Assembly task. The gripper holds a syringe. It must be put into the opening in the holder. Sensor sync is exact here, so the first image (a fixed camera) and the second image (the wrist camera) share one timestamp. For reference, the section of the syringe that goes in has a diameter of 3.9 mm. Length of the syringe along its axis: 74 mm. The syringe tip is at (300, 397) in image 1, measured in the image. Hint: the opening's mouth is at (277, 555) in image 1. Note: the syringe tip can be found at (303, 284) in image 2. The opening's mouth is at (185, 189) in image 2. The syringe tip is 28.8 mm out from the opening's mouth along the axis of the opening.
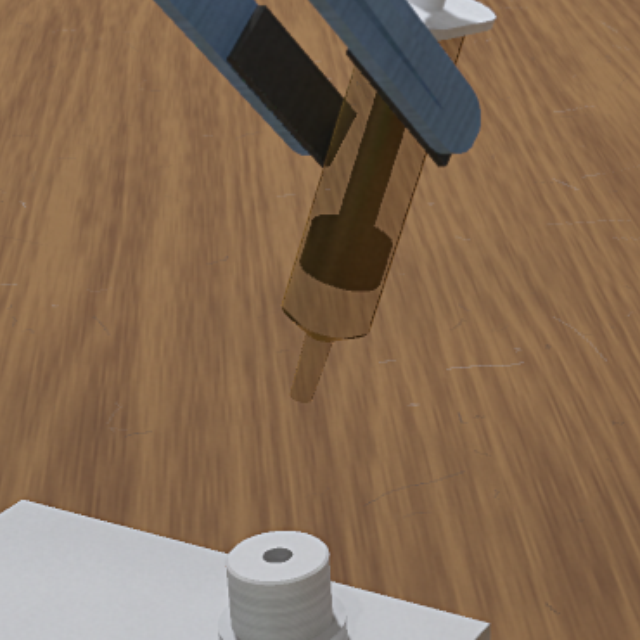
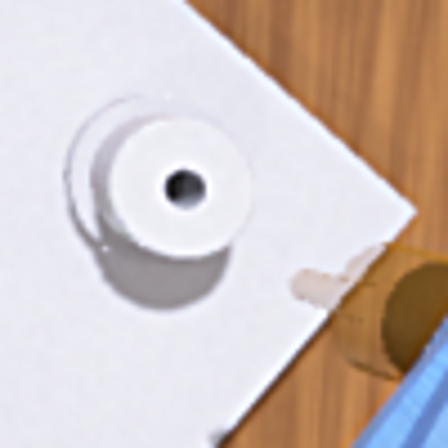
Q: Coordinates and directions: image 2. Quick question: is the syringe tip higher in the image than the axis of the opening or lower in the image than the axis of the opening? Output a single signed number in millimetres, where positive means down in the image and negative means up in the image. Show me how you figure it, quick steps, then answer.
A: Tip at (303, 284), opening at (185, 189)
Gap along the axis ≈ 28.8 mm
Pushed straight in, it lands at (226, 253)
Its miss has a component of 66.4 px down in the image
Scale that way ≈ 9.07 px/mm
Offset = 66.4 / 9.07 = 7.3 mm
So: 7.3
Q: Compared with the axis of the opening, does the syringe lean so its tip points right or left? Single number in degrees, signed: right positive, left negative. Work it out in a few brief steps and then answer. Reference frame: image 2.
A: Tip at (303, 284)
10 mm back along its center line: (365, 303)
If it were straight, that would be at (334, 297)
The difference has a component of 32.9 px right
At about 10.51 px/mm, that's 32.9 / 10.51 = 3.1 mm
Its back end leans asin(3.1 / 10) = 18° that way, so its tip points left
So: -18
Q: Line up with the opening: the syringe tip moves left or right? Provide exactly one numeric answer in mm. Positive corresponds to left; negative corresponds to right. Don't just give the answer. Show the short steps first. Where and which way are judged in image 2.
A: Tip at (303, 284), opening at (185, 189)
Gap along the axis ≈ 28.8 mm
Pushed straight in, it lands at (226, 253)
Its miss has a component of 35.1 px right
Scale that way ≈ 9.42 px/mm
Offset = 35.1 / 9.42 = 3.7 mm
So: 3.7
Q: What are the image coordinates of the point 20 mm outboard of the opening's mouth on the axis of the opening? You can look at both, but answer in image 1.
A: (268, 435)
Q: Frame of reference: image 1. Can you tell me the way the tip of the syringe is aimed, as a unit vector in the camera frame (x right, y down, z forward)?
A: [-0.32, 0.89, 0.32]
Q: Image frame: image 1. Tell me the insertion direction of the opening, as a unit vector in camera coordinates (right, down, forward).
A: [0.01, 0.94, 0.35]
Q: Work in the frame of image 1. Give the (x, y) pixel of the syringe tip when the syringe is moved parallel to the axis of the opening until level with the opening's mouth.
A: (312, 575)
